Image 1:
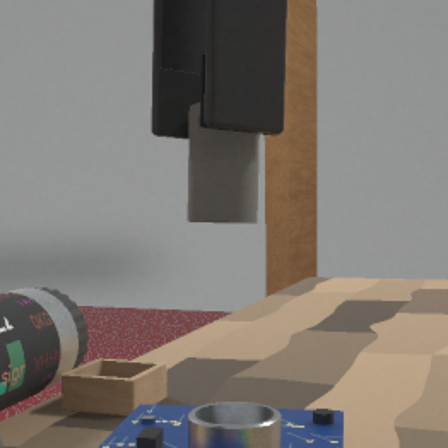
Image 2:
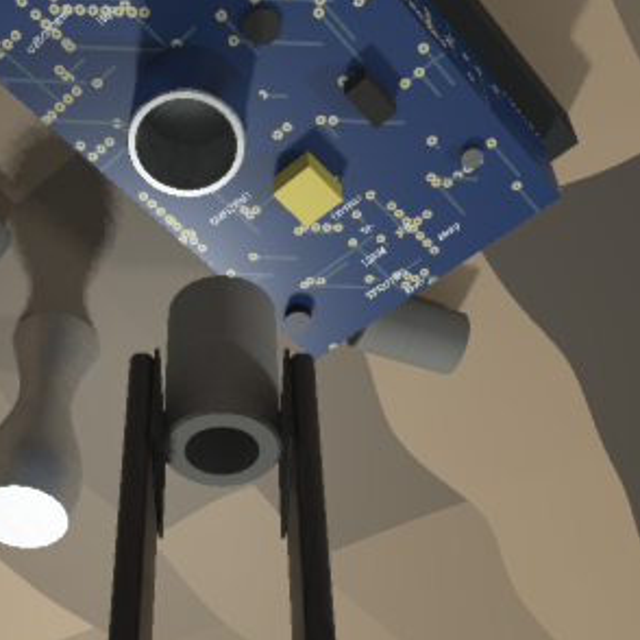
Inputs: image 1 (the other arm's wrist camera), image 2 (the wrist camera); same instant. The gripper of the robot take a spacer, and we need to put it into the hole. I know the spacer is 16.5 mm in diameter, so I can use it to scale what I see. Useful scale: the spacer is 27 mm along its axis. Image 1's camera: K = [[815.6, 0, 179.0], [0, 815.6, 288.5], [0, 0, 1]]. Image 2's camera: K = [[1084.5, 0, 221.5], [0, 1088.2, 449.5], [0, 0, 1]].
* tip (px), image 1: (222, 222)
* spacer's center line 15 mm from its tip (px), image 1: (223, 157)
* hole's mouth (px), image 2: (186, 145)
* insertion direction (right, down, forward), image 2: [0.03, -0.72, 0.70]
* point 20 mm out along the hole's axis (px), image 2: (179, 208)
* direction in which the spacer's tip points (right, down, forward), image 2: [0.00, -0.76, 0.65]
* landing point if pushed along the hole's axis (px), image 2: (228, 163)
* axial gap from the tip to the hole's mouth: 44.0 mm
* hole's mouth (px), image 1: (234, 413)
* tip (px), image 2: (222, 316)
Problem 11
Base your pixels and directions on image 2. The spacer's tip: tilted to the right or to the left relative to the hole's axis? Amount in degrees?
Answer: left, 2 deg
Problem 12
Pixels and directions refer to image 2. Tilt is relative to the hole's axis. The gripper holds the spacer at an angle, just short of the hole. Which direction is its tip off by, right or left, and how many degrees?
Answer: Left, 2 degrees
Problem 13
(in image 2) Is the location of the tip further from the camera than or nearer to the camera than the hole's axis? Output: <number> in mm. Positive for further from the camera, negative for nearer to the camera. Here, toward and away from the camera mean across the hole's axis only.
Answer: 2.8
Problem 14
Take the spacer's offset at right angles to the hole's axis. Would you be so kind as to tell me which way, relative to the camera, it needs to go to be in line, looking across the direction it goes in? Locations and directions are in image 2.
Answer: Toward the camera
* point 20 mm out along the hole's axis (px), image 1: (232, 328)
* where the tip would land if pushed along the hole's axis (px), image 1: (225, 404)
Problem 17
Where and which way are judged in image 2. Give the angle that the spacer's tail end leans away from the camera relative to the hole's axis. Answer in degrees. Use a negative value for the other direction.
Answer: 4
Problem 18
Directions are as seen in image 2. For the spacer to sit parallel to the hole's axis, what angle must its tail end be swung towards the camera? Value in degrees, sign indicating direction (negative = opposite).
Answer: 4
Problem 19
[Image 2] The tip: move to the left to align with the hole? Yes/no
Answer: yes
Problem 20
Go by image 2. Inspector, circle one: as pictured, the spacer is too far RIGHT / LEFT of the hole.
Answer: Right
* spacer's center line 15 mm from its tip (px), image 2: (222, 388)
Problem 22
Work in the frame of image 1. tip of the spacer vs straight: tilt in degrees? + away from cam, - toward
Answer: -4°
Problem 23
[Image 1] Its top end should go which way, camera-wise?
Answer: Toward the camera.
